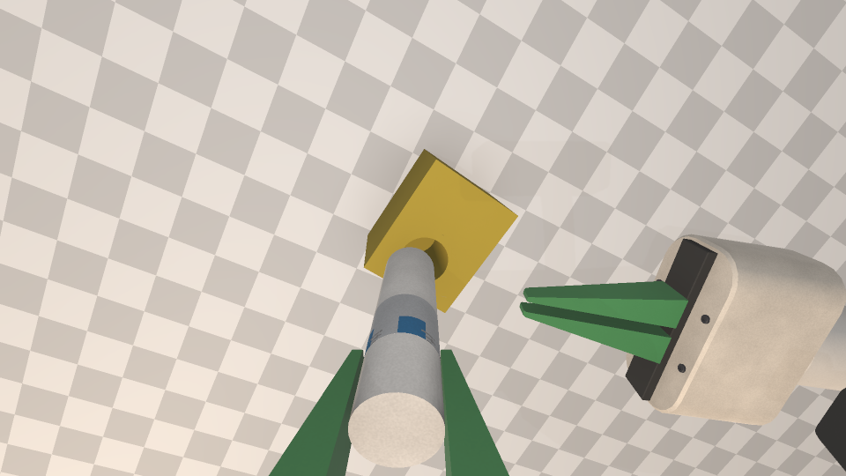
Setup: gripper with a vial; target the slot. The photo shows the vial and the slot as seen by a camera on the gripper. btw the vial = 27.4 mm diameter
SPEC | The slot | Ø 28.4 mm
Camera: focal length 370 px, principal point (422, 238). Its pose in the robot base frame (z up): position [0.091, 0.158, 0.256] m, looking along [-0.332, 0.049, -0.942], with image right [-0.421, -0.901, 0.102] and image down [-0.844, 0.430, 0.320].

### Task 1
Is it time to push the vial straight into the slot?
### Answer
No. Tilt the vial's rear end 6° to the right, pivoting on its leading end. Shift the vial 8.7 mm to the right and 1.8 mm toward the viewer. Then slide it straight in.
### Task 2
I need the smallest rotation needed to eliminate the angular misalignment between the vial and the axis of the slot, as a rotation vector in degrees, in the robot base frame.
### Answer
[5, -2, 0]
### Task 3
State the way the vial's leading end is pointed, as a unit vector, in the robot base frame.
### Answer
[-0.04, -0.09, -0.99]
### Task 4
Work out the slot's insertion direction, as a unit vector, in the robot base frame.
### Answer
[0.00, 0.00, -1.00]
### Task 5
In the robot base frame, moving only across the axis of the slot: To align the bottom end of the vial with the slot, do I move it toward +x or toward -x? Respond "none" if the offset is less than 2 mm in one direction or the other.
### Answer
none
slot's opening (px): (423, 260)
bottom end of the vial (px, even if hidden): (410, 269)
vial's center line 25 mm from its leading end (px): (408, 289)
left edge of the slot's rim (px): (399, 266)
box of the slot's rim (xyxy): [399, 237, 448, 283]
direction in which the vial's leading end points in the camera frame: [0.00, -0.33, 0.95]
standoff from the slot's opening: 2.9 mm
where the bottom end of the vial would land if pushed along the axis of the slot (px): (409, 267)
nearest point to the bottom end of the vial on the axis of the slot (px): (424, 262)
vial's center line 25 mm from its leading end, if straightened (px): (413, 288)
